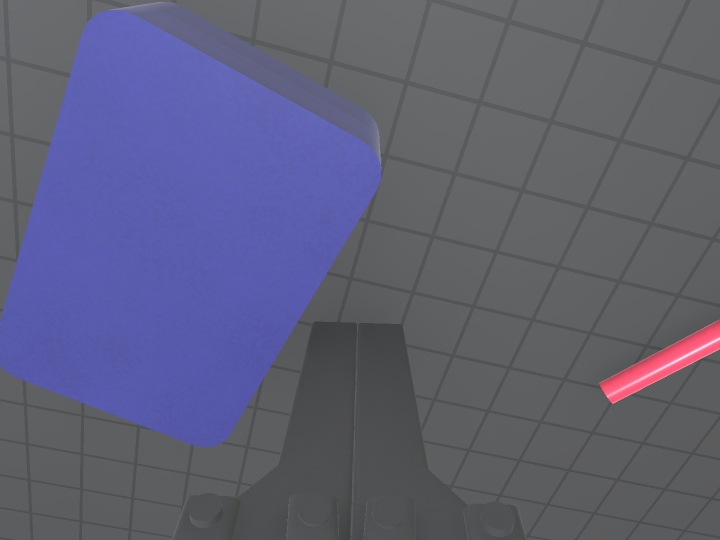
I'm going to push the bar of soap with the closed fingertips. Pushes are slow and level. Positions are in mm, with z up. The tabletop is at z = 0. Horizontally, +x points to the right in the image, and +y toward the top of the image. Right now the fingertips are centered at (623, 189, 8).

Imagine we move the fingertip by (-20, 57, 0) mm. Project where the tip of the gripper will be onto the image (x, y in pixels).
(244, 115)

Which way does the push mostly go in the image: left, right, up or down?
up

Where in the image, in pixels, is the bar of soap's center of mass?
(187, 246)

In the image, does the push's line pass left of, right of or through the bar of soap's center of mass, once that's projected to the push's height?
Right of it

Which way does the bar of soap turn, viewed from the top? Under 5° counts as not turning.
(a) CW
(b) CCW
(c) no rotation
b

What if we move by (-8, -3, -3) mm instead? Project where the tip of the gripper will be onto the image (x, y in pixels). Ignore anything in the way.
(325, 365)

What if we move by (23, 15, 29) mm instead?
(487, 402)

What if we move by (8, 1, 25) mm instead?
(393, 443)

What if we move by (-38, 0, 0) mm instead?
(194, 363)
